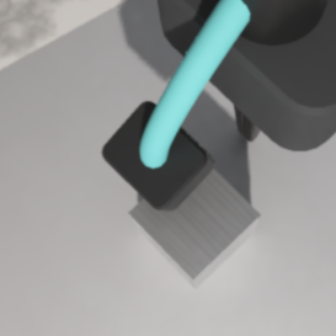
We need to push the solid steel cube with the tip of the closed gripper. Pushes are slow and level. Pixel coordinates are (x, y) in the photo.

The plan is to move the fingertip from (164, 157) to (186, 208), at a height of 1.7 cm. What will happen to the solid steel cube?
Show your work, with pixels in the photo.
In the photo, it goes mostly down.
The center of mass is at (195, 223). Projected to the push's height, it's at (196, 227).
The push's line passes through the center of mass.
Pushing down, through the center of mass, slides it with almost no turn.
Answer: It slides along with almost no turn.
